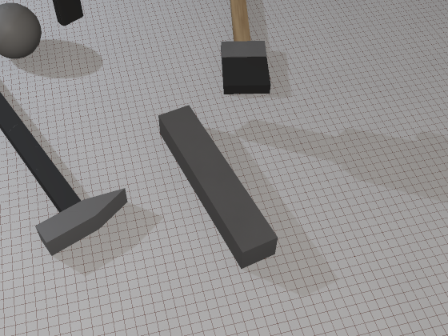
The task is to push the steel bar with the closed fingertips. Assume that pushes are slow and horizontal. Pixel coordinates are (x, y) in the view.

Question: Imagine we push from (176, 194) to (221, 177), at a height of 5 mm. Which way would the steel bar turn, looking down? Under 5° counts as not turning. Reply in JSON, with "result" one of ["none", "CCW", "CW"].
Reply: {"result": "CW"}
